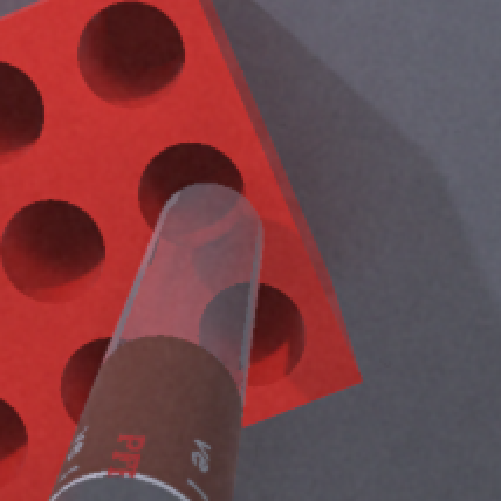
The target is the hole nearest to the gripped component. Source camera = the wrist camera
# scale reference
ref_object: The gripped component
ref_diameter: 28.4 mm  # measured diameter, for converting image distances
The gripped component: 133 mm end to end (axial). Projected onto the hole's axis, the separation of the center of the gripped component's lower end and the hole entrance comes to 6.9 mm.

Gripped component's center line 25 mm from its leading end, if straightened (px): x=209, y=273

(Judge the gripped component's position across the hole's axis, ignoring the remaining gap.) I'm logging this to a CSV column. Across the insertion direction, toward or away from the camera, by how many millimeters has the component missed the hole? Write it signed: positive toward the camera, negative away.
-7.0

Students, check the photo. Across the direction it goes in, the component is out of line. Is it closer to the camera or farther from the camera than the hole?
Farther
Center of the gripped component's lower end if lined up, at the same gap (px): x=190, y=204
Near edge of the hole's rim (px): x=194, y=142
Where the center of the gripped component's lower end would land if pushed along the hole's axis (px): x=211, y=221
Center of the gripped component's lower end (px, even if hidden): x=210, y=231
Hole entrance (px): x=191, y=195
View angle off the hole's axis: 20°

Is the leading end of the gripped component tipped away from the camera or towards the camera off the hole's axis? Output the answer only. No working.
Towards
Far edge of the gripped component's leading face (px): x=208, y=275

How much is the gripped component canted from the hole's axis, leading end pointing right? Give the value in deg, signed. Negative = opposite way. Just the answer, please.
6

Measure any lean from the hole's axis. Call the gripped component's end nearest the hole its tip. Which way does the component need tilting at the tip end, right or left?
Left
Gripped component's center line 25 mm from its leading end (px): x=197, y=283
